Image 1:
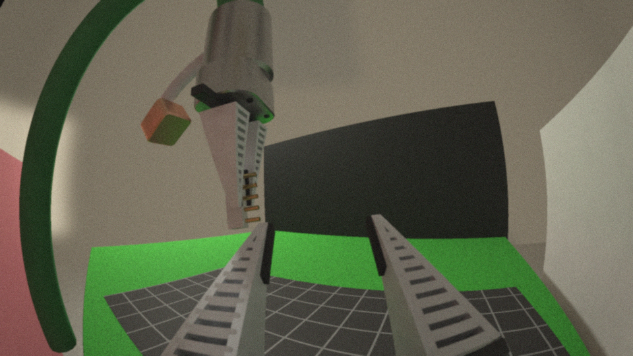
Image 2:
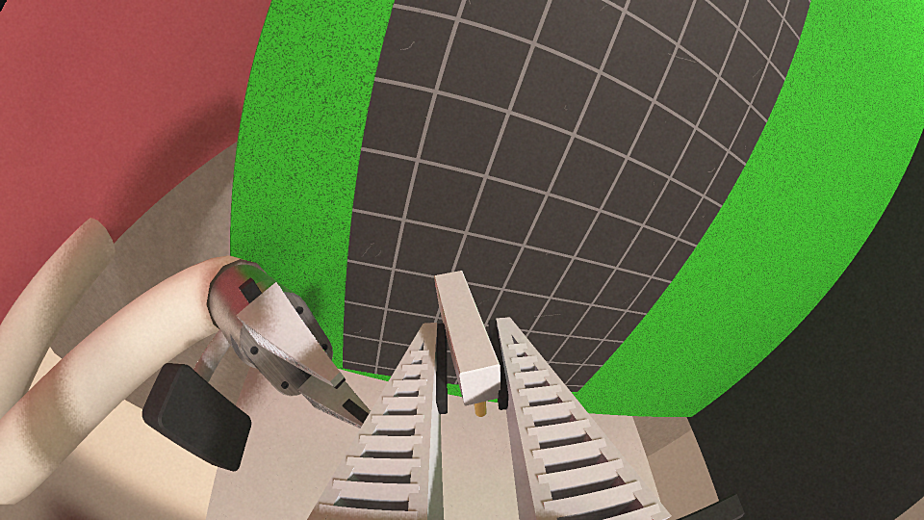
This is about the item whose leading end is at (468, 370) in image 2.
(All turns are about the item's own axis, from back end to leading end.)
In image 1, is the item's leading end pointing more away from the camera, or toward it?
toward
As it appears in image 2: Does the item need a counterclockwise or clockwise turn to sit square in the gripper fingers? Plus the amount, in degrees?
clockwise, 10°
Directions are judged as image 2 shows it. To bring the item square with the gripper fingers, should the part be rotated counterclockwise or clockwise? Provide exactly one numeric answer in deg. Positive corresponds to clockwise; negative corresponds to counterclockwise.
10
